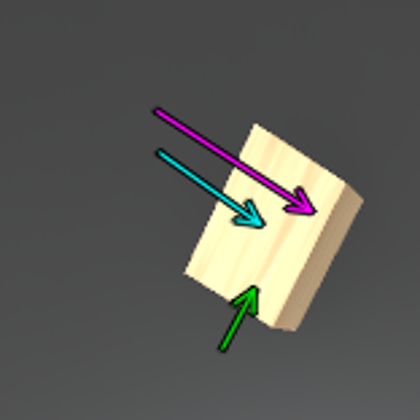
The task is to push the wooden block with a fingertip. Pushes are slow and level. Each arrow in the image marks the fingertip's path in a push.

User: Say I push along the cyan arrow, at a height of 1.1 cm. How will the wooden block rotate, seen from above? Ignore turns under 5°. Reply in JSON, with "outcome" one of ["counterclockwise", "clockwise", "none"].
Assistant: {"outcome": "none"}
